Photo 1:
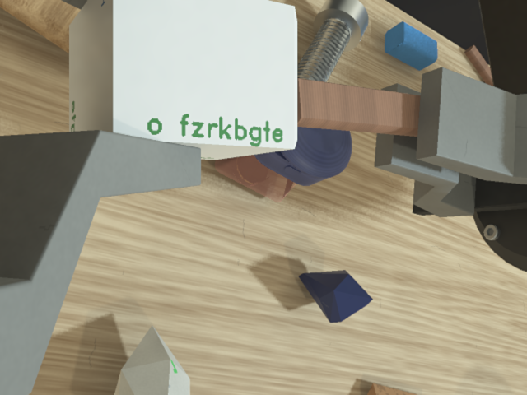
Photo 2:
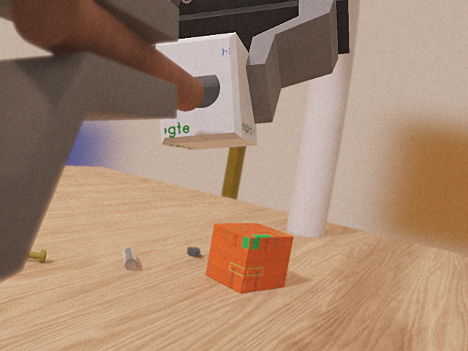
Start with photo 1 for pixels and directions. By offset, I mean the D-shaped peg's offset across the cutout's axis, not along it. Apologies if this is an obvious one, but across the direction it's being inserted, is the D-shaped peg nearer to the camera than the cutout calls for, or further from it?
further
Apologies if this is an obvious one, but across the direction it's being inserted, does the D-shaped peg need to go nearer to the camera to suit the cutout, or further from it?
nearer
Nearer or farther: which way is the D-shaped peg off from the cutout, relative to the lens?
Farther
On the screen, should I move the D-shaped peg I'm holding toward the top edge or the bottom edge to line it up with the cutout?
top
